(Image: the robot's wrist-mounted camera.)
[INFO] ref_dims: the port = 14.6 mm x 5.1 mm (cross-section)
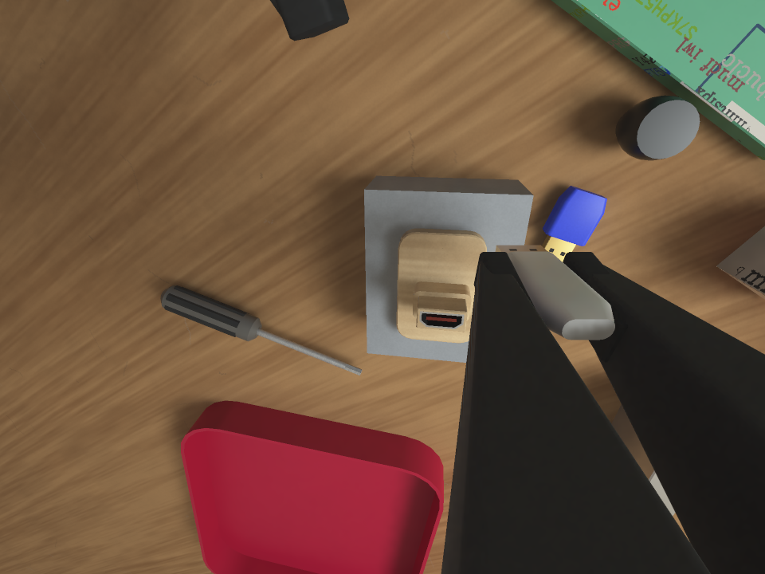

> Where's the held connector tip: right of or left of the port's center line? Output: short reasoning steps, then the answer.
Tip at (517, 251), port at (441, 320)
Gap along the axis ≈ 2.8 mm
Pushed straight in, it lands at (515, 248)
Its miss has a component of 86.0 px right
Scale that way ≈ 2.97 px/mm
Offset = 86.0 / 2.97 = 29.0 mm
Answer: right

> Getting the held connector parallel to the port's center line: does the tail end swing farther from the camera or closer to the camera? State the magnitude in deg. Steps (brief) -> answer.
Tip at (517, 251)
30 mm back along its center line: (559, 297)
If it were straight, that would be at (539, 296)
The difference has a component of 5.1 px farther from the camera
At about 3.56 px/mm, that's 5.1 / 3.56 = 1.4 mm
Its tail end leans asin(1.4 / 30) = 3° that way, so its tip points closer to the camera
Answer: 3 deg closer

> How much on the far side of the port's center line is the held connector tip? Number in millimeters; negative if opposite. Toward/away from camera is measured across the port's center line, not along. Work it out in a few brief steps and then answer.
Tip at (517, 251), port at (441, 320)
Gap along the axis ≈ 2.8 mm
Pushed straight in, it lands at (515, 248)
Its miss has a component of 58.3 px closer to the camera
Scale that way ≈ 2.56 px/mm
Offset = 58.3 / 2.56 = 22.8 mm
Answer: -22.8

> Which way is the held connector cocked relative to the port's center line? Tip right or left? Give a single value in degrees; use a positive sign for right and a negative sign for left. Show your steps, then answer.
Tip at (517, 251)
30 mm back along its center line: (559, 297)
If it were straight, that would be at (539, 296)
The difference has a component of 19.2 px right
At about 4.43 px/mm, that's 19.2 / 4.43 = 4.3 mm
Its tail end leans asin(4.3 / 30) = 8° that way, so its tip points left
Answer: -8

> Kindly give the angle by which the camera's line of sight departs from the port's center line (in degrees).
32
